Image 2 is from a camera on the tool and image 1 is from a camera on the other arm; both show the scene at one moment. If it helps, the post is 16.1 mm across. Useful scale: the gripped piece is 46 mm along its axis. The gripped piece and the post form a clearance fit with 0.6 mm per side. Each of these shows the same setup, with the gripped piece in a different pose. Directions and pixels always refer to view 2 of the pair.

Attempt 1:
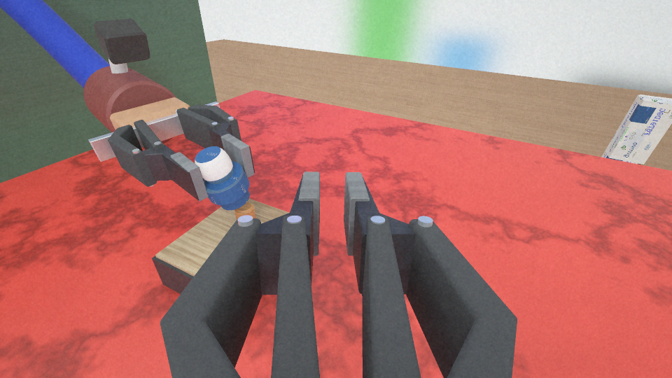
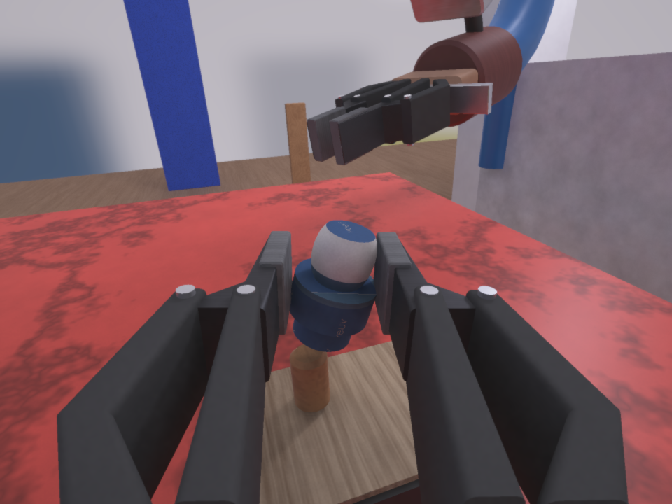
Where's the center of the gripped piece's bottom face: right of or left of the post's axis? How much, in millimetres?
6.2 mm right
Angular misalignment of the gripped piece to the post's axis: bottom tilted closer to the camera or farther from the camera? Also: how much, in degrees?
3 deg farther
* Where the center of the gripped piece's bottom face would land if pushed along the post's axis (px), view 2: [322, 352]

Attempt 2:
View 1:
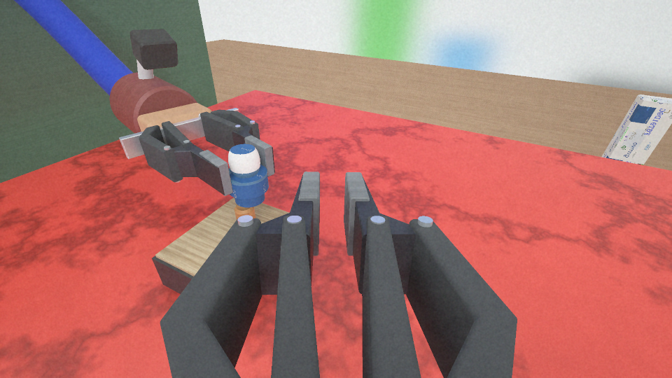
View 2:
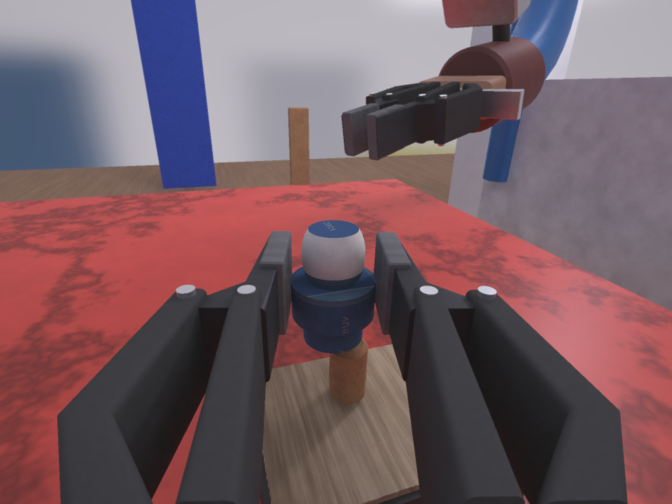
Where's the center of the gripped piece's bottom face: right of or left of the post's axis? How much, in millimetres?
6.6 mm left
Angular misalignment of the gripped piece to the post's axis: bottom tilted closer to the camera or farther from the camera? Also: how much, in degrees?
1 deg farther
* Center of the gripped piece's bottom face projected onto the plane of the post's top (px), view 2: [332, 342]

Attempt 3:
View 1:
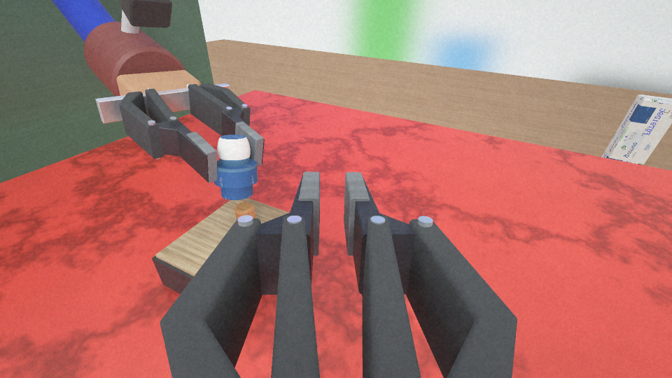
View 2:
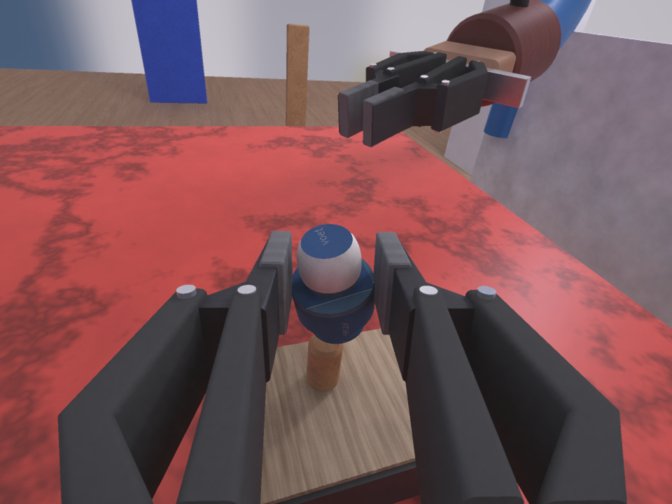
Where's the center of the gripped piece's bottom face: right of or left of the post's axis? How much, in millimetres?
3.9 mm right
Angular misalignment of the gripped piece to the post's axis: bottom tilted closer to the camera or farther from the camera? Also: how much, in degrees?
9 deg farther
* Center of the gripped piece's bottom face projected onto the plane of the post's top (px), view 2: [334, 342]

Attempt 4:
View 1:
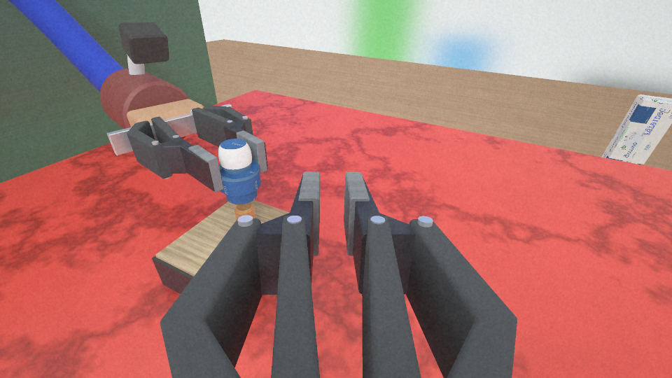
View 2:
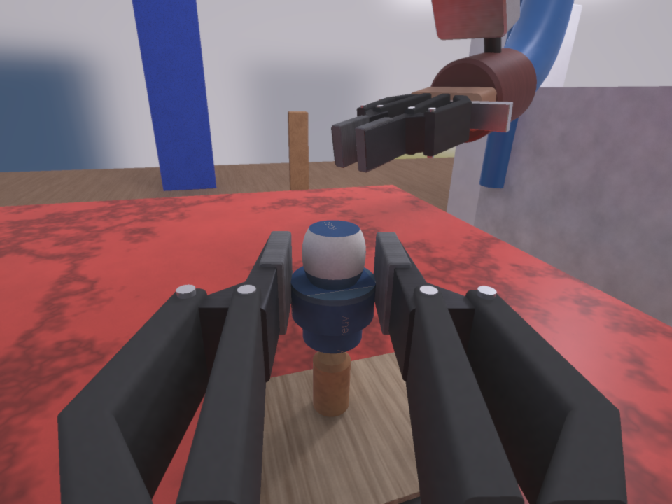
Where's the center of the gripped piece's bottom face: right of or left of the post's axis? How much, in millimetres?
0.0 mm
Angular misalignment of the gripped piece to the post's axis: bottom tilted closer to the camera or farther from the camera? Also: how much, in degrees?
0 deg
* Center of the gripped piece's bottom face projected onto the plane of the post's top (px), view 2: [331, 355]
